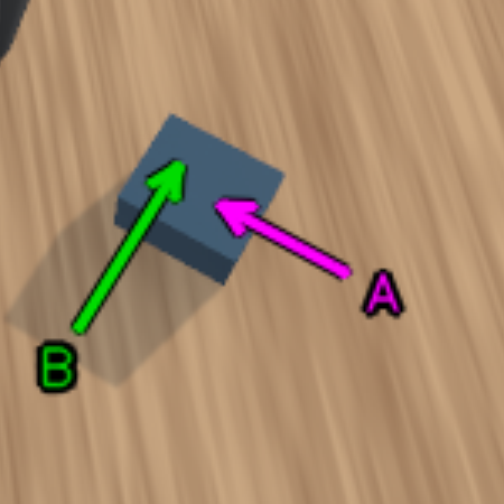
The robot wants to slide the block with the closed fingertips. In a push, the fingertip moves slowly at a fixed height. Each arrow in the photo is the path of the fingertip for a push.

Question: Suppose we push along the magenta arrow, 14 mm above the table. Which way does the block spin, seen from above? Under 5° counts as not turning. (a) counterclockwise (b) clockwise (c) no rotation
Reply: c
